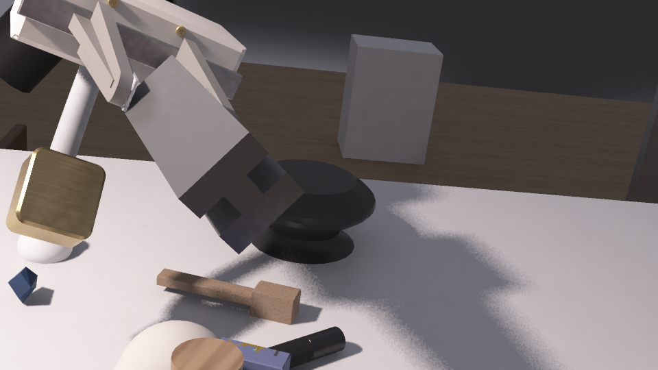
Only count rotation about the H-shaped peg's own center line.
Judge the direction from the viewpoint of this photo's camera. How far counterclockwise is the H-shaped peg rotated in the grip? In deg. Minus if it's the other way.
-24
